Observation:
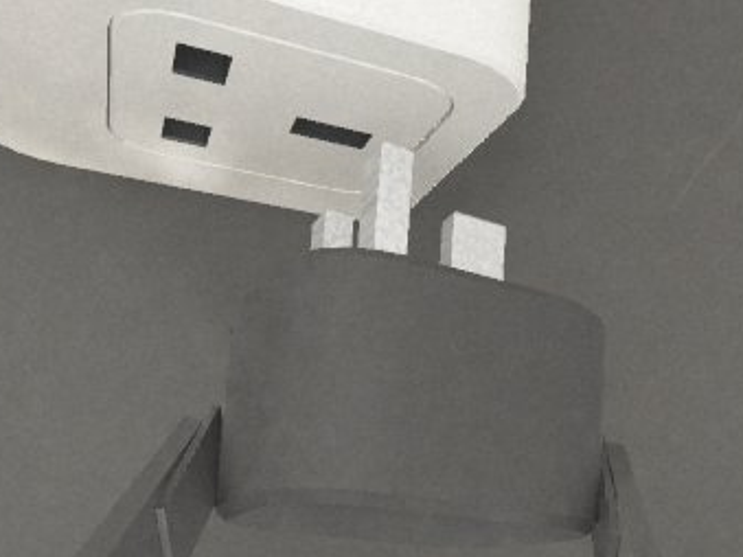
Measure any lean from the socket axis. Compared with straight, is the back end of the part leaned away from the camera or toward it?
Toward the camera

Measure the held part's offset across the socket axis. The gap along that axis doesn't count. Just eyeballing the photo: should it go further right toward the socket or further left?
It should go further left.

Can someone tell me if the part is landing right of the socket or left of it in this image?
It's landing right of it.

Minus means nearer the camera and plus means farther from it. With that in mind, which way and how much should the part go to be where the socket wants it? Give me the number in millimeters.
-4.0 mm

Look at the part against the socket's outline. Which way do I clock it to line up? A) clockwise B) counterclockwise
B
